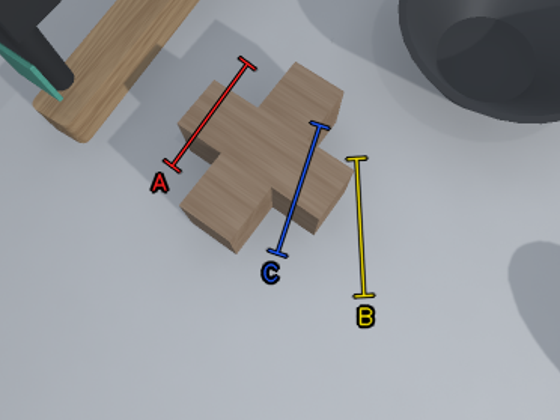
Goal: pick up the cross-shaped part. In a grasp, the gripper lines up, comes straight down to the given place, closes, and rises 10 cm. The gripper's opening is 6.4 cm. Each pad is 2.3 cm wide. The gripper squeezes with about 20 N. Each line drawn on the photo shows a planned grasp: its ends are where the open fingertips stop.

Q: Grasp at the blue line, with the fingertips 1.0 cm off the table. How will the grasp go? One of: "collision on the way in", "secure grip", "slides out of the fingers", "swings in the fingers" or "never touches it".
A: collision on the way in
